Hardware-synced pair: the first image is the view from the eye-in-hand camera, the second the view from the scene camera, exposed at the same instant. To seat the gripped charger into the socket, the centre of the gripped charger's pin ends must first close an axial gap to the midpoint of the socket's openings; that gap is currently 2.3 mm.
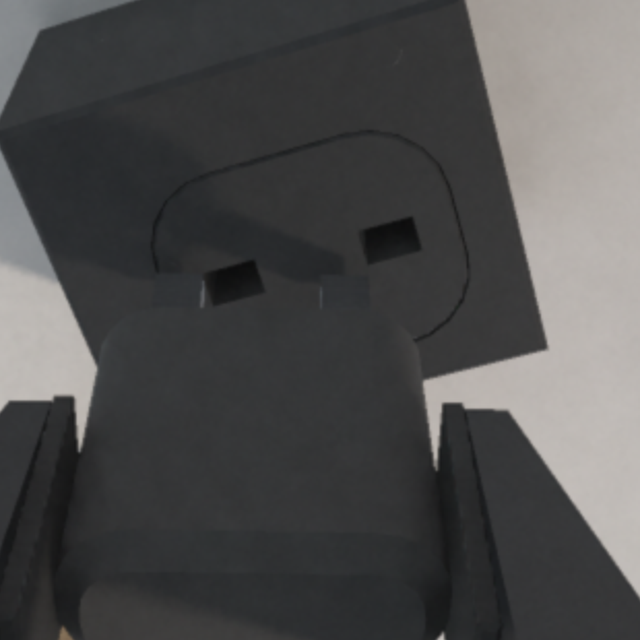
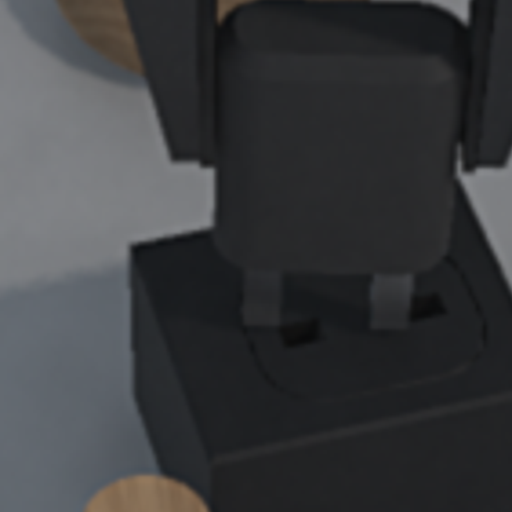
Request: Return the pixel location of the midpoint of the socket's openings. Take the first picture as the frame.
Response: (310, 262)
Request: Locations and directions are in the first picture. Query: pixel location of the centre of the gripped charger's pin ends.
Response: (262, 285)
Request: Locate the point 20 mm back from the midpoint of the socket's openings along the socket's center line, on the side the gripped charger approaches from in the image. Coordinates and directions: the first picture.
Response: (312, 337)
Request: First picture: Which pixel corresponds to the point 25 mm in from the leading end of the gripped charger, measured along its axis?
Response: (259, 388)
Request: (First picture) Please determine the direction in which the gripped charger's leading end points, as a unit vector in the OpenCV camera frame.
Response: [0.02, -0.57, 0.82]
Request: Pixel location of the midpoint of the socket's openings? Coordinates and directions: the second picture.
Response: (362, 320)
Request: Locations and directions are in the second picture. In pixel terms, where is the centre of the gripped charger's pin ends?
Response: (325, 320)
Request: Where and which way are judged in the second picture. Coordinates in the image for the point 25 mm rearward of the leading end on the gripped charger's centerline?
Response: (331, 217)
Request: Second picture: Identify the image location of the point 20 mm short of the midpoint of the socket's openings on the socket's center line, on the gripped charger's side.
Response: (368, 237)
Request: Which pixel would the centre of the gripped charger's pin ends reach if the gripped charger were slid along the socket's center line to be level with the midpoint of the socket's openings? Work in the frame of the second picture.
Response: (324, 329)
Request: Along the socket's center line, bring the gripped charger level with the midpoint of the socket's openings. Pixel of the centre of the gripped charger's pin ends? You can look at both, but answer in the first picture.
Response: (262, 277)
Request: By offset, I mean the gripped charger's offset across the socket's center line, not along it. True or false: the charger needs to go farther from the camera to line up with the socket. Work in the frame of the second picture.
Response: True
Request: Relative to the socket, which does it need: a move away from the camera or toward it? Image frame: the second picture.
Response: away
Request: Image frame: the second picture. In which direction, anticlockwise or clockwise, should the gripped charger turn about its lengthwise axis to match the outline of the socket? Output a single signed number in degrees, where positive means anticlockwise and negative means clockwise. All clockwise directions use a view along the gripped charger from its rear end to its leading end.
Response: 18
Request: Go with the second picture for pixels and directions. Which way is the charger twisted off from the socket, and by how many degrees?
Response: Clockwise, 18°
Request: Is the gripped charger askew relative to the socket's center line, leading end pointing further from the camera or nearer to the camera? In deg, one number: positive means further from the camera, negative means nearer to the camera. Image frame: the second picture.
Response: 1
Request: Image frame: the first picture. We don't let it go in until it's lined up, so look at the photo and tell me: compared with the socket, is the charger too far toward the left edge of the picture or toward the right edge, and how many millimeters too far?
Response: Toward the left edge, 6.5 mm
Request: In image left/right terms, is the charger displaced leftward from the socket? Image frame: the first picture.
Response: Yes
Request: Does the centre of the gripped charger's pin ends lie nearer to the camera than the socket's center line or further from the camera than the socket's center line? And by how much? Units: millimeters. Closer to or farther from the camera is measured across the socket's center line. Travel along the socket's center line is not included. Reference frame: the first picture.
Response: 2.4 mm further
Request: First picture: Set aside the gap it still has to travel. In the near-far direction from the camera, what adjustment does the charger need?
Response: Move it nearer the camera.
